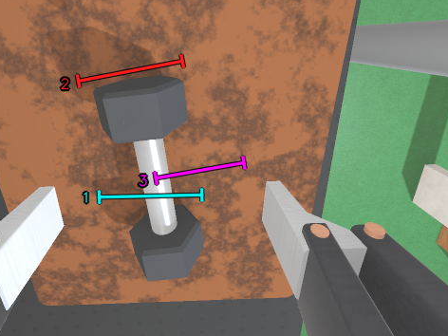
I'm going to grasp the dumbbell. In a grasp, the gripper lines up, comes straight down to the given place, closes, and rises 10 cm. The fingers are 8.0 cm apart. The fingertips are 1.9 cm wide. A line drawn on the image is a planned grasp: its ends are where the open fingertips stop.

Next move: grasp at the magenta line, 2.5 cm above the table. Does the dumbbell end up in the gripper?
No
